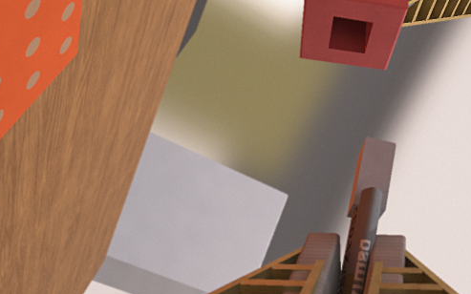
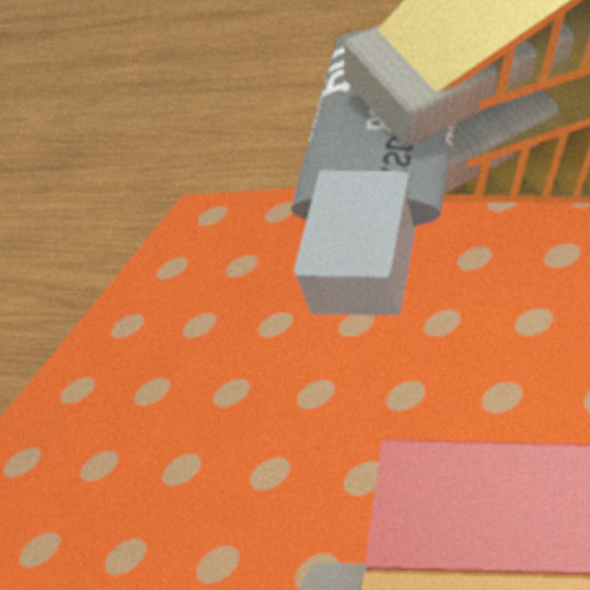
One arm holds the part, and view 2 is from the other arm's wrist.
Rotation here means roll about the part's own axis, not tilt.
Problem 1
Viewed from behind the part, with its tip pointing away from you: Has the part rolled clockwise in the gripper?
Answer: Yes
